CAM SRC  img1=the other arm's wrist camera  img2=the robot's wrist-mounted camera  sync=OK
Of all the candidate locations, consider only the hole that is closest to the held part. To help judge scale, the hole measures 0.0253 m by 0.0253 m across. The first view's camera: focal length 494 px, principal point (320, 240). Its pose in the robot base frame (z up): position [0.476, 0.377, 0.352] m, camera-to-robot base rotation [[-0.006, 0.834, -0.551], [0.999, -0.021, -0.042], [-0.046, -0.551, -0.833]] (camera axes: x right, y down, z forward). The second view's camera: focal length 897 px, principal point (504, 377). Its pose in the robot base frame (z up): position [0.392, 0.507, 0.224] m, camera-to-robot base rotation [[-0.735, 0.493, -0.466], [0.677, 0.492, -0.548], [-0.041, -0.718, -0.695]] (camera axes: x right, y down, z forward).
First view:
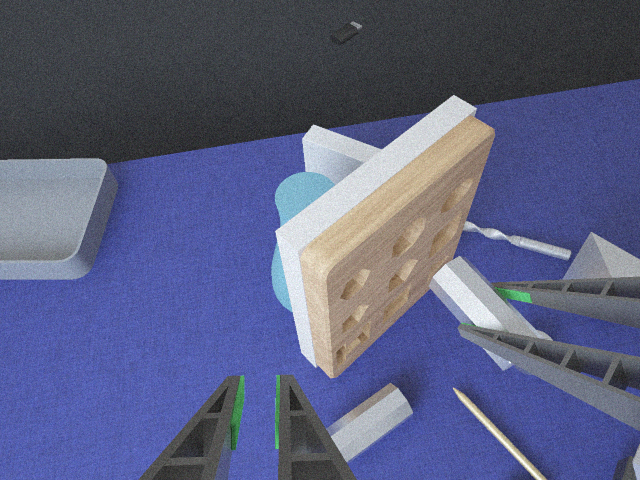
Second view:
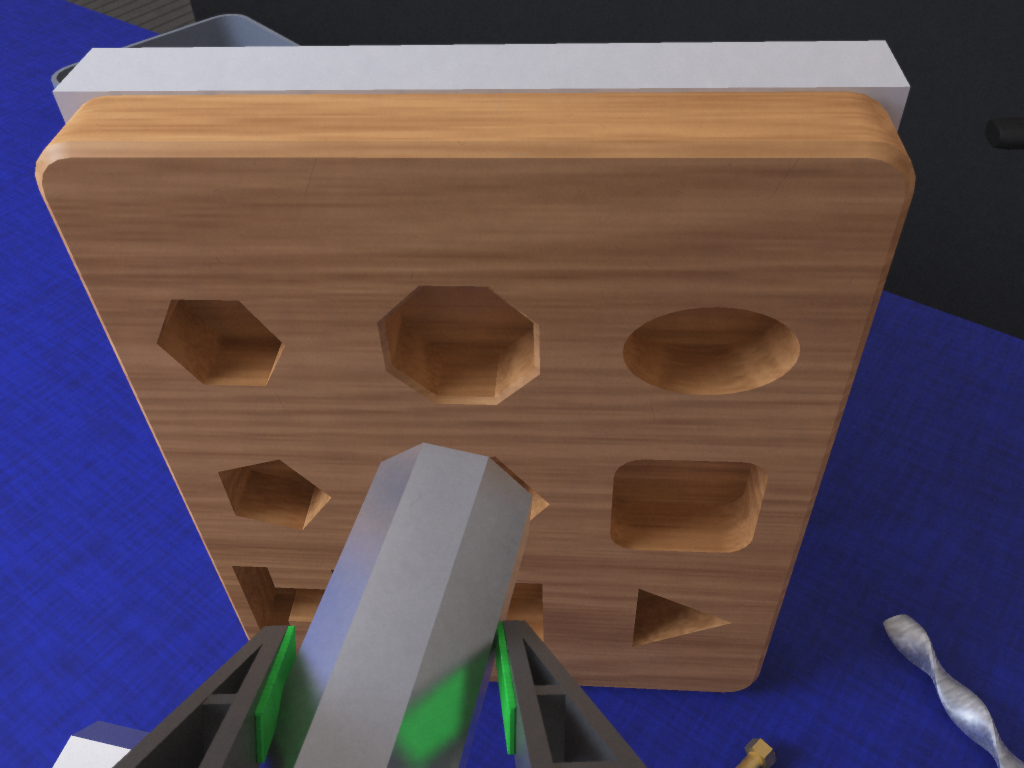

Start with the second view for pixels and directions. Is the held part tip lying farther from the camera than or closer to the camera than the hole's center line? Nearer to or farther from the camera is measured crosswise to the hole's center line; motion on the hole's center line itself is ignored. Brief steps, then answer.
The second view: leading end at (455, 498), hole at (460, 348)
The first view: leading end at (447, 271), hole at (409, 237)
Let g be the gap along the axis, d the offset away from the second view's camera, and s the offset to the right in the second view
s ≈ 2.9 mm
In the second view it looks 23.0 mm out along the axis: 0.68 g + 0.73 d - 0.01 s = 23.0
In the first view it looks 27.7 mm out along the axis: 0.95 g + 0.23 d + 0.2 s = 27.7
Solving: g = 27.0 mm, d = 6.4 mm
=> farther
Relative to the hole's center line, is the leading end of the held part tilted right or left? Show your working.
Leading end at (455, 498)
30 mm back along its center line: (394, 676)
If it were straight, that would be at (430, 678)
The difference has a component of 36.9 px left
At about 7.58 px/mm, that's 36.9 / 7.58 = 4.9 mm
Its back end leans asin(4.9 / 30) = 9° that way, so its leading end points right
=> right
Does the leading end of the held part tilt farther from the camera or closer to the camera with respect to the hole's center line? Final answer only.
closer
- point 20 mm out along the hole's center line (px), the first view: (437, 259)
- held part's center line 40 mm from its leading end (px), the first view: (499, 328)
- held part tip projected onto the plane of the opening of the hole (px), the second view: (472, 377)
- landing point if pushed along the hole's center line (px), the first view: (409, 242)
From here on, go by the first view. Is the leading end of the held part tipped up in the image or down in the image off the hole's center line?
up
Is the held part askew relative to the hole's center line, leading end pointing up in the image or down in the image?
up
